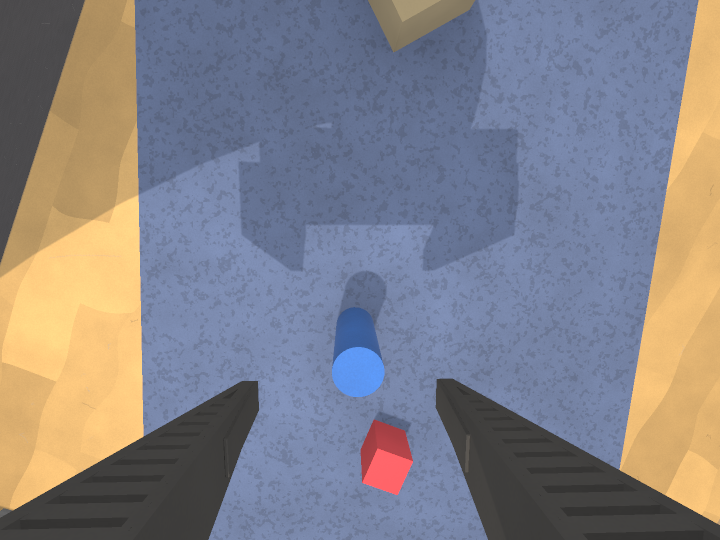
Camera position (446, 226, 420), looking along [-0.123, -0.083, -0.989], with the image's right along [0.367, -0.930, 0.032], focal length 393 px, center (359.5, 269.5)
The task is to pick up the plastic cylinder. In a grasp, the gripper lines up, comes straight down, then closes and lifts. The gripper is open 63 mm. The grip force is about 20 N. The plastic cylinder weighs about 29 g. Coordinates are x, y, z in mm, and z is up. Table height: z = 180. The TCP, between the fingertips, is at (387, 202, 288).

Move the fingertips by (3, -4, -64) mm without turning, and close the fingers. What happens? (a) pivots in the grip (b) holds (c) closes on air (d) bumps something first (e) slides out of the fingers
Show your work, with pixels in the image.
Open fingertips: (296, 335) and (418, 334)
Their height above the table: 45 mm
Way in: clear.
The fingers overlap it by 29 mm from their tips.
Width at the pads: 22 mm
Once gripped, the pads press on it about 15° from head-on.
Weight: about 29 g
Center of mass: (356, 344), 8 mm horizontally from the middle of where it's gripped
The pads can hold that.
Answer: b
